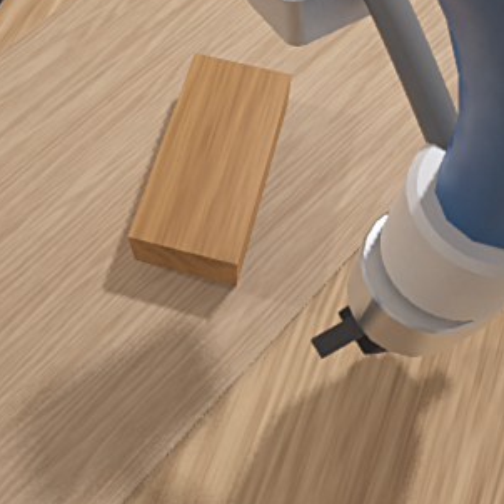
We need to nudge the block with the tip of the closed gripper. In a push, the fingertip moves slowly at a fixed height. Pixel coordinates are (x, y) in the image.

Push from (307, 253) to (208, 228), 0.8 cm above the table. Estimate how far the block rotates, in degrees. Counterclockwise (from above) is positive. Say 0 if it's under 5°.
-33
